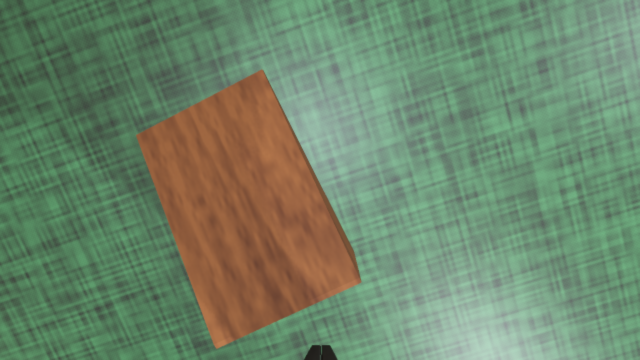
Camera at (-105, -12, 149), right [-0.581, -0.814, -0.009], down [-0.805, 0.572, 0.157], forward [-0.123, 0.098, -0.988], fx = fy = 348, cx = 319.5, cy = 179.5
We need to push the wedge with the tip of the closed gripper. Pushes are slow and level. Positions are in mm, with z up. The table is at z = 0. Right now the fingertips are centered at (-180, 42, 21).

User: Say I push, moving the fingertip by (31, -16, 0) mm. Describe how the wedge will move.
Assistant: It slides, and turns counterclockwise by about 10° (seen from above).

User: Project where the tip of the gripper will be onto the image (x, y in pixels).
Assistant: (308, 275)

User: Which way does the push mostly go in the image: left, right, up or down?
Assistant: up

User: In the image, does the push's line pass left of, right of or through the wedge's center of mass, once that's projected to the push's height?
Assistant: Right of it

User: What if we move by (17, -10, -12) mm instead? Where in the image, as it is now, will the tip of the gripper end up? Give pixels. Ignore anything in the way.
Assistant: (316, 296)

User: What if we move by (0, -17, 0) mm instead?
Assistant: (355, 334)
